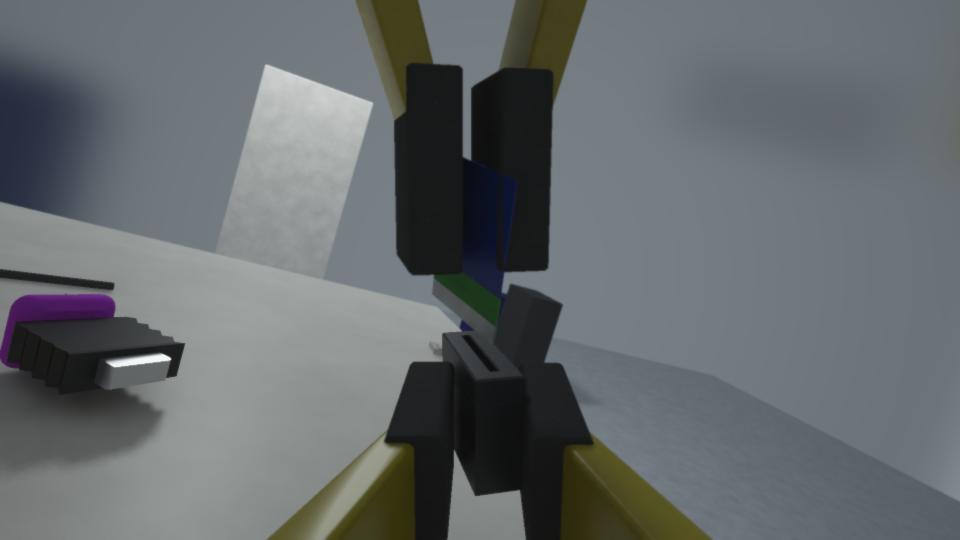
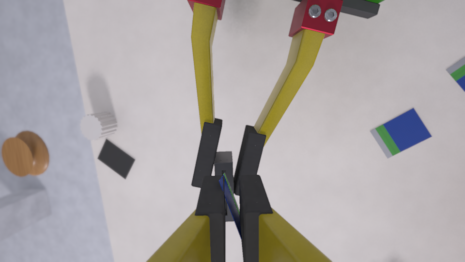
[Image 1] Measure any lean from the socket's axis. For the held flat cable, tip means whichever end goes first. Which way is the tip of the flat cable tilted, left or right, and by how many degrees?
Left, 6 degrees
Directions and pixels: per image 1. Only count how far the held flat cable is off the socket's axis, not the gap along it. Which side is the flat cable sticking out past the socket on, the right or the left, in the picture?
left
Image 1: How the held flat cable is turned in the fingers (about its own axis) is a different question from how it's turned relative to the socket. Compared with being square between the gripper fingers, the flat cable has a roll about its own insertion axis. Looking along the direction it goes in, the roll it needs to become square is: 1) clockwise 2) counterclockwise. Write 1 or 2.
1
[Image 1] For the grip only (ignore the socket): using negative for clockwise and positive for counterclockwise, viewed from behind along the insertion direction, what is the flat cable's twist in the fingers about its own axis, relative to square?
20°
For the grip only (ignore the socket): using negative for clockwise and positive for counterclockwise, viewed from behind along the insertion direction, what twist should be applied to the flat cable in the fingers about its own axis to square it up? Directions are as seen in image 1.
-20°
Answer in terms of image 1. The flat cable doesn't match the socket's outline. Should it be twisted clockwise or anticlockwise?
clockwise
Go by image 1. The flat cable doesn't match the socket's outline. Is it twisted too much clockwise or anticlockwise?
anticlockwise
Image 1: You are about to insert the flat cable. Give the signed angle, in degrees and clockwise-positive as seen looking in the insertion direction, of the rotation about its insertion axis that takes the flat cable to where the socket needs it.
+19°
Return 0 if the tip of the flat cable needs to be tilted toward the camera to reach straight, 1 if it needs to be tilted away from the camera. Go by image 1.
0
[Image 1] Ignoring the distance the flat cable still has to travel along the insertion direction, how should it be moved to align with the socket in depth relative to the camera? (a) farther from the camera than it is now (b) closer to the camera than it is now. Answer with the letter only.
a
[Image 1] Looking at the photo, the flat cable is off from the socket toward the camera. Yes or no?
Yes
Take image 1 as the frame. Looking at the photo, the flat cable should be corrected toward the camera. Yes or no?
No
